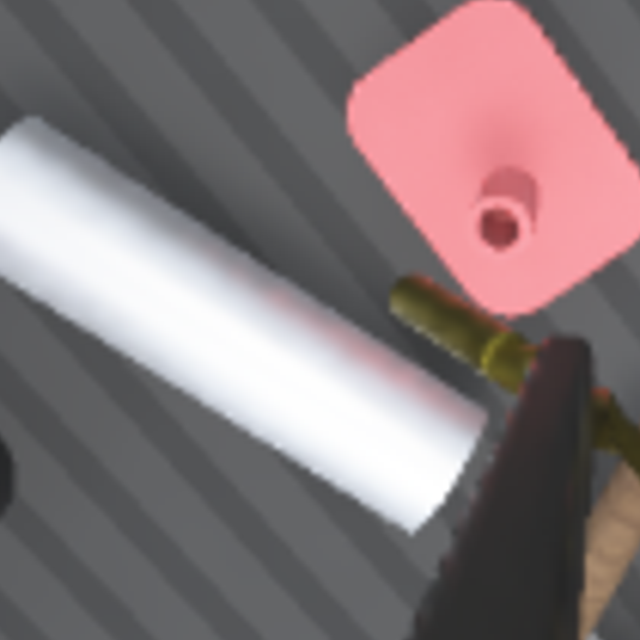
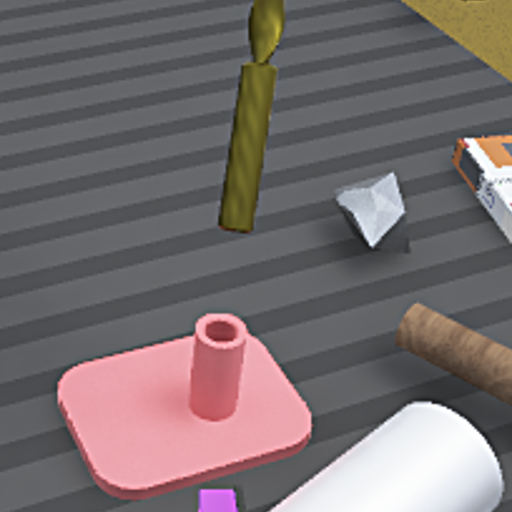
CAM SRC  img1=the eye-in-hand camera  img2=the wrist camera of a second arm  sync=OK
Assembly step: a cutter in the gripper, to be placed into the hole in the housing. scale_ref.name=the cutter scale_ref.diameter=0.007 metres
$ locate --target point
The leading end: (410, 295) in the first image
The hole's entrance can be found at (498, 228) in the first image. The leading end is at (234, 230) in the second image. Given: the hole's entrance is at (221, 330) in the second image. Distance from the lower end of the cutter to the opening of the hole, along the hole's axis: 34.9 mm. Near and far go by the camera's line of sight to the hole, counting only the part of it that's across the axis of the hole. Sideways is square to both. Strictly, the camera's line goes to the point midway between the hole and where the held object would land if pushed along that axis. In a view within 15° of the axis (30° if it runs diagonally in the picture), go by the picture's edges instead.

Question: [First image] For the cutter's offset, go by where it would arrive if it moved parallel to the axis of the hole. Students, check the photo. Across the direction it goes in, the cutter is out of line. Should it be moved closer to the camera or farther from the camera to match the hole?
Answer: Closer
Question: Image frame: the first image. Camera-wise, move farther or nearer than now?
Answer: Nearer
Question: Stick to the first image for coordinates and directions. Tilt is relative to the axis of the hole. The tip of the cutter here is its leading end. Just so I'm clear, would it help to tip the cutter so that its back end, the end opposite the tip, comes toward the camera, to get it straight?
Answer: No
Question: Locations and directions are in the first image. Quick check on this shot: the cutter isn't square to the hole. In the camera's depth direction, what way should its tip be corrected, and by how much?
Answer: Toward the camera, 15.3°
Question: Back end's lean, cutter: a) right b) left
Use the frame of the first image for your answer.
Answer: a
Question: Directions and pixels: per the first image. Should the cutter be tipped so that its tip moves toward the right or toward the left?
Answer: Its tip should move toward the right.
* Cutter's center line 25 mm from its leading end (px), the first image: (484, 343)
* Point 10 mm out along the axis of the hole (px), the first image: (492, 244)
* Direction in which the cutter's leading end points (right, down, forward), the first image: [-0.52, -0.26, 0.81]
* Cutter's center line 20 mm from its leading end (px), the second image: (250, 128)
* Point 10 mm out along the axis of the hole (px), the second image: (225, 295)
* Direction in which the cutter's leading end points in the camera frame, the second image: [-0.14, 0.99, 0.09]
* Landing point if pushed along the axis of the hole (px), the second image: (218, 360)
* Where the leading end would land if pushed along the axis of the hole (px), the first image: (442, 233)
